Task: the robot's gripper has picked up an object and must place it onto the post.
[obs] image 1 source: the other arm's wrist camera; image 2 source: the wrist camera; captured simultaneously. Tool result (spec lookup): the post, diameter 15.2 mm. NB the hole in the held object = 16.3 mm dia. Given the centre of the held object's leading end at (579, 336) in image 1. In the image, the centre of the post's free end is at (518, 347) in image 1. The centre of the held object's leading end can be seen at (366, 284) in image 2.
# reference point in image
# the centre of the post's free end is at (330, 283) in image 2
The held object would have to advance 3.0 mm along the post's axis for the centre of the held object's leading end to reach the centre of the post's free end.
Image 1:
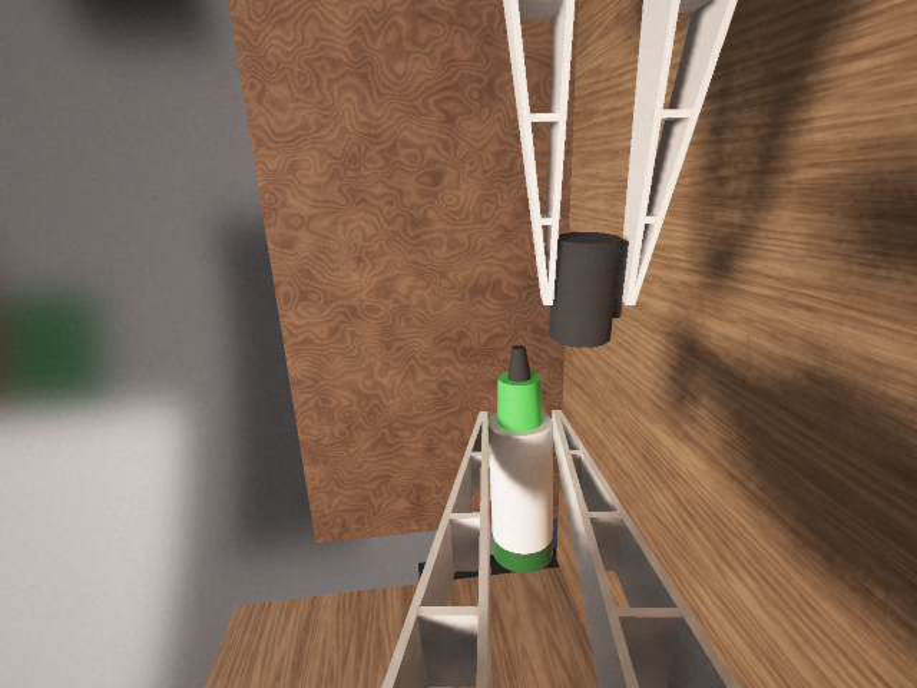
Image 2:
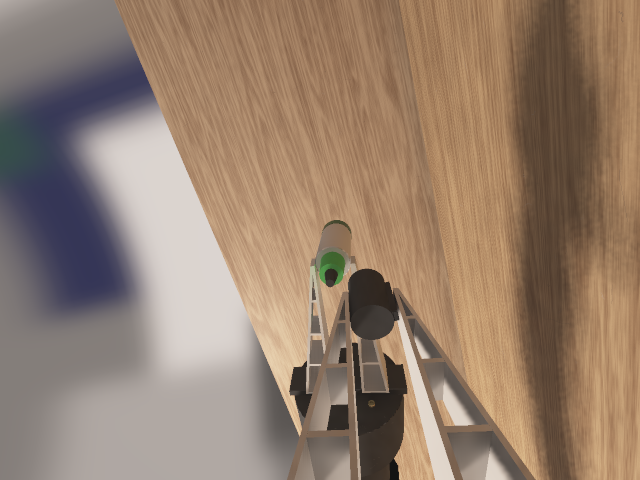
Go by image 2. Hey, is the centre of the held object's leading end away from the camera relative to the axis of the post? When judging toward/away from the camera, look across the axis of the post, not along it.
no
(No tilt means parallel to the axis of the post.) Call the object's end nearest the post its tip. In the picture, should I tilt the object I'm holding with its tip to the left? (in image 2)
No
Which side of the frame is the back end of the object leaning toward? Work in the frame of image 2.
Right
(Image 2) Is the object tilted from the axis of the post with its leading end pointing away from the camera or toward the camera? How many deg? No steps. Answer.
4° toward
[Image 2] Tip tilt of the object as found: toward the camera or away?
As found, the tip is tilted 4° toward the camera.
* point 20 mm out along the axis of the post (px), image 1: (517, 285)
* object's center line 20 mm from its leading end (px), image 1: (584, 274)
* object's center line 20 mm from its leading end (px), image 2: (369, 307)
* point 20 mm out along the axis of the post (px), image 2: (327, 303)
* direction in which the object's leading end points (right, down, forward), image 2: [0.04, -0.42, 0.91]
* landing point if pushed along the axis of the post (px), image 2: (366, 281)
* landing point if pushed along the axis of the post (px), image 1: (579, 345)
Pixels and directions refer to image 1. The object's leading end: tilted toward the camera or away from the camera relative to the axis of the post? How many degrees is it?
4° away
